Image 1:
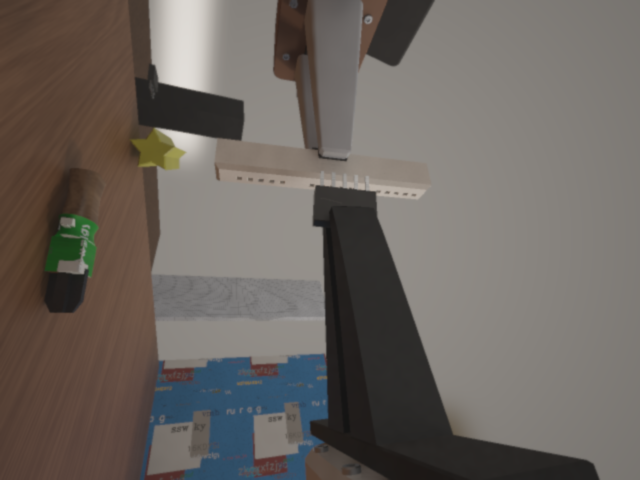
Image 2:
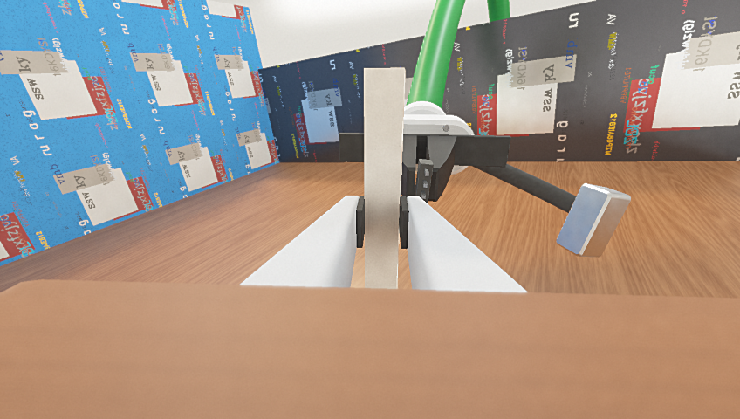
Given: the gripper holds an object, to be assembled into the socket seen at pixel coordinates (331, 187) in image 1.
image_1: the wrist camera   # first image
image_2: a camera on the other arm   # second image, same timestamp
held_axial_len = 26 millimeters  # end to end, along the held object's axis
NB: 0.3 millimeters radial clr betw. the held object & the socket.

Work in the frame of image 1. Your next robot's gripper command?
Swing the object's back end 4.0° to the right, pivoting on its leading end. Roll it 4.5° clockwise, as seen from its back end. Shift the object 6.6 mm to the left and 16.5 mm away from the viewer. Then push it straight in.
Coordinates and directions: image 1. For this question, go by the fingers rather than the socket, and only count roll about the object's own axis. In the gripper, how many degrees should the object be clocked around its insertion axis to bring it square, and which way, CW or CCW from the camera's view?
4.4° CW
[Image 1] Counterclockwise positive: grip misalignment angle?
+4.4°
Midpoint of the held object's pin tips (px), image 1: [344, 174]
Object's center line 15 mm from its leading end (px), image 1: [344, 203]
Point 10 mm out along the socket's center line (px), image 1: [332, 204]
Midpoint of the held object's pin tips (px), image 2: [423, 197]
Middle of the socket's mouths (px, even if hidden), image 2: [382, 201]
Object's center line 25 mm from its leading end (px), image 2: [421, 185]
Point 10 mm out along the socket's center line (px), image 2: [384, 194]
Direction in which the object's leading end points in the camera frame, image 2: [-0.12, 0.28, -0.95]
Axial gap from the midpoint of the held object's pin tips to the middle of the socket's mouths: 5.0 mm
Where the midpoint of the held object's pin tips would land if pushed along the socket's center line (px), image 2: [424, 200]
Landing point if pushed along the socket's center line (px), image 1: [343, 165]
